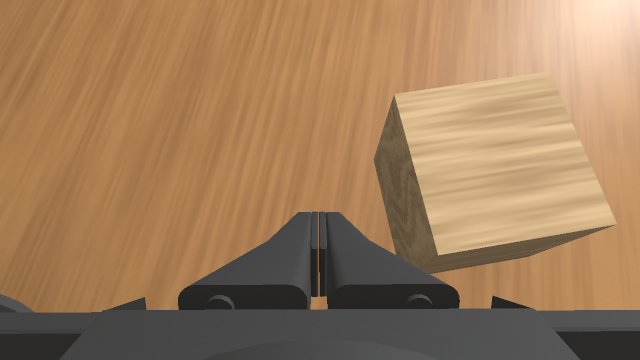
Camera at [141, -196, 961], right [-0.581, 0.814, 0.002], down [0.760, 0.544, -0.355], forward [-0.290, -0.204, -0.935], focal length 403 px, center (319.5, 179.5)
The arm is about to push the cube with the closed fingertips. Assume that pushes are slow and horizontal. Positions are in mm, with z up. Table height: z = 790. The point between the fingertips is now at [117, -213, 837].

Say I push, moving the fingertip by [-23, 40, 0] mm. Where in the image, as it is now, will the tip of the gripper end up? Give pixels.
[465, 247]

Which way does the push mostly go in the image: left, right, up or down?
right

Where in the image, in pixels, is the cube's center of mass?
[468, 184]

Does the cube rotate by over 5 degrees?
Yes.
